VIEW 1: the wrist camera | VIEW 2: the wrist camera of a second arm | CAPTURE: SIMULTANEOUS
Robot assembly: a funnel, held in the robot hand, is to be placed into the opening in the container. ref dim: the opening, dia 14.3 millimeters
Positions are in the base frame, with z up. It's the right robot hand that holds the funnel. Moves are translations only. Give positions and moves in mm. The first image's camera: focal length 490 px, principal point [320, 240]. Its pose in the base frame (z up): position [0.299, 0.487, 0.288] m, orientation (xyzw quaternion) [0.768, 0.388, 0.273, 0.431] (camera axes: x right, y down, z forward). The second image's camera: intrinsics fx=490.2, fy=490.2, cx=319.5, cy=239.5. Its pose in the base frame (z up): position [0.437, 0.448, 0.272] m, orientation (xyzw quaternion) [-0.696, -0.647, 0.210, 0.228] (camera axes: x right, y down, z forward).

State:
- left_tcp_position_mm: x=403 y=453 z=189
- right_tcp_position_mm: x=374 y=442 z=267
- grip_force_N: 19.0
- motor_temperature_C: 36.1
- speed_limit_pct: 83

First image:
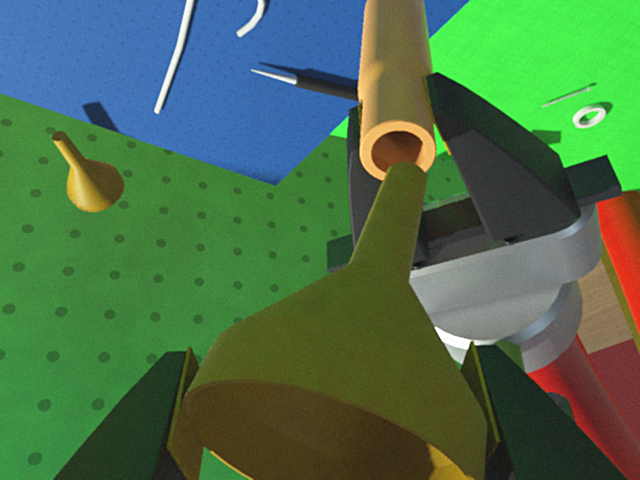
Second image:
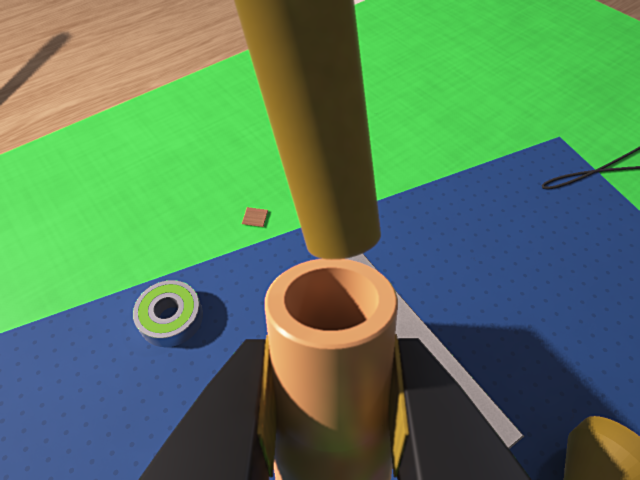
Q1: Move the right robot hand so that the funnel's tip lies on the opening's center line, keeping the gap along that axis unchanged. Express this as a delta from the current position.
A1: x=-1 y=-2 z=0
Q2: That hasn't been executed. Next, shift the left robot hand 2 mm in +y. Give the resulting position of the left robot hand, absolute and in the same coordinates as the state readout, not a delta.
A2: x=403 y=455 z=189
